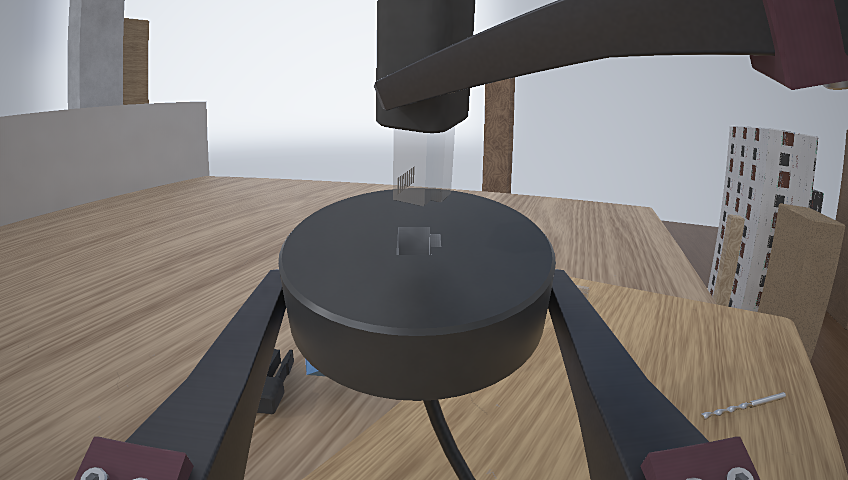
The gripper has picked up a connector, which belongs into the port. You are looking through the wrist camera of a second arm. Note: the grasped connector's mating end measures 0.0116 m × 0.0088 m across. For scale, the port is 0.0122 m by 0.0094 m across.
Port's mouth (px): [413, 240]
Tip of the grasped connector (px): [420, 193]
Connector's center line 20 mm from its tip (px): [424, 94]
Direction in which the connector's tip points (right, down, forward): [-0.03, 0.87, 0.49]
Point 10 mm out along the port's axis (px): [413, 198]
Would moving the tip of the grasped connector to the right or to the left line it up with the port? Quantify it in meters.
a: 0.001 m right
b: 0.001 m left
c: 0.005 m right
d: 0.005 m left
b
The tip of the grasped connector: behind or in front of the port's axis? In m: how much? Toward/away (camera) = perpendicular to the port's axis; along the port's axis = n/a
In front, 0.002 m
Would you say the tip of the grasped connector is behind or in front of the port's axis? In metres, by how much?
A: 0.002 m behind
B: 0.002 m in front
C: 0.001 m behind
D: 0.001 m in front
B
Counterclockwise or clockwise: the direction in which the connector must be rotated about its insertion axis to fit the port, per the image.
counterclockwise
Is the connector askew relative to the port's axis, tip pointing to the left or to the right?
Left
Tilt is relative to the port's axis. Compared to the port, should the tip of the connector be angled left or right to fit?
Right.
